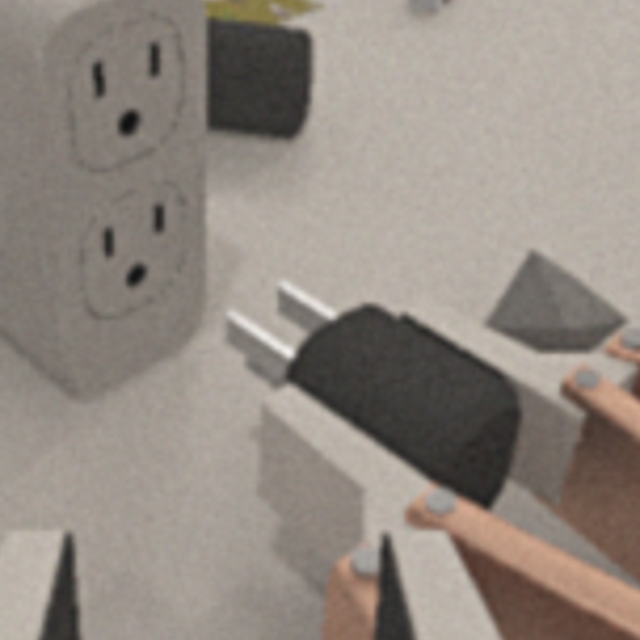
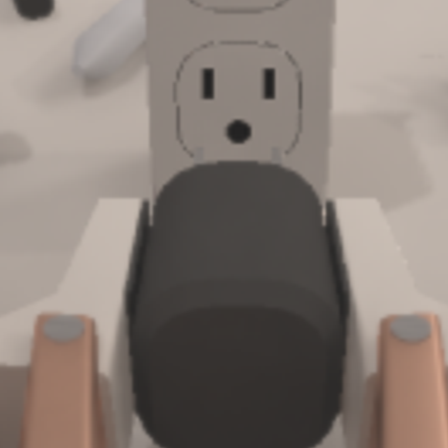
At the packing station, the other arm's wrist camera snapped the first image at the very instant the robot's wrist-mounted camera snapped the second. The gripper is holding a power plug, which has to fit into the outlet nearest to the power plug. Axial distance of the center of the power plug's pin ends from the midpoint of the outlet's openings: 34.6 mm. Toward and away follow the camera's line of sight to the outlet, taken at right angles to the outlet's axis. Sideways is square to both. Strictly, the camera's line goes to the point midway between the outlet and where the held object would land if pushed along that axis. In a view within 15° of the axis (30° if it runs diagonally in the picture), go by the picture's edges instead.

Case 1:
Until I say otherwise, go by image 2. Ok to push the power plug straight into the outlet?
Yes. It's lined up and straight, so slide it straight in.
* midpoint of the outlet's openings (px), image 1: (135, 251)
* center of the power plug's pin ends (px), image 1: (253, 333)
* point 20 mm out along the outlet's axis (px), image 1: (201, 296)
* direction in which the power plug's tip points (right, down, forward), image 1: [-0.67, -0.41, 0.61]
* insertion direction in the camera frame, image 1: [-0.67, -0.41, 0.61]
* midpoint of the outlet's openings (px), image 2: (238, 106)
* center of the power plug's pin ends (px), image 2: (237, 188)
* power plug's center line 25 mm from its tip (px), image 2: (237, 271)
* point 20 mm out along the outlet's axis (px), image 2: (238, 150)
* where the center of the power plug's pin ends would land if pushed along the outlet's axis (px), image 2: (237, 106)
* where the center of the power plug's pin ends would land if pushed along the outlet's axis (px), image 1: (134, 251)
